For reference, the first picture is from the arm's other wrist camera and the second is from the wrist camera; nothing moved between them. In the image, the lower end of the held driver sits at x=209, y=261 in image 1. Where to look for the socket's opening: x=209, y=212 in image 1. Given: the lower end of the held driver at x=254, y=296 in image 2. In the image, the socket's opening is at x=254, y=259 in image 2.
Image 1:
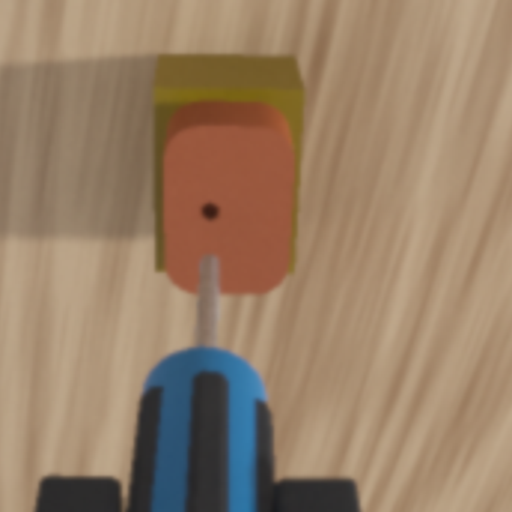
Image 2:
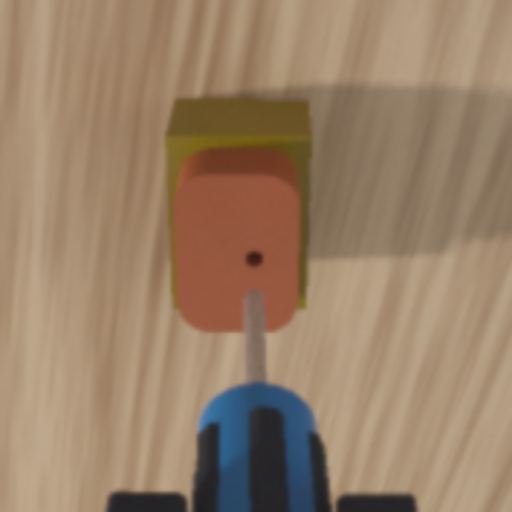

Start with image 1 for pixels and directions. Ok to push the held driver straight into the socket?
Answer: No. Twist the held driver 15° counterclockwise, as seen from its back end. Move the held driver 1.5 mm towards the camera. Then push it straight in.
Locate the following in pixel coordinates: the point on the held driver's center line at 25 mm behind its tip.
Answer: x=206, y=341
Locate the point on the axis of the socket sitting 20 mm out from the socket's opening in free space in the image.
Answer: x=210, y=263
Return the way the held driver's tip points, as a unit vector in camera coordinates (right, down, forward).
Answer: [0.01, -0.50, 0.87]
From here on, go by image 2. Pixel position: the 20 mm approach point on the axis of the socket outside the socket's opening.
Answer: x=253, y=312
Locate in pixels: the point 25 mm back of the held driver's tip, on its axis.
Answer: x=256, y=374
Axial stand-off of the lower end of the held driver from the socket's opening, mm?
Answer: 16.6 mm
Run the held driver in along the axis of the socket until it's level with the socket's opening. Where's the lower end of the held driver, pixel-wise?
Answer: x=255, y=252
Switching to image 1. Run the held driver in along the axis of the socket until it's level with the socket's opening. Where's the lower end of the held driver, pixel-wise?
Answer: x=209, y=219
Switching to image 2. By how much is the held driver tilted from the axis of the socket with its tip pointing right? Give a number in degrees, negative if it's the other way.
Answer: -1
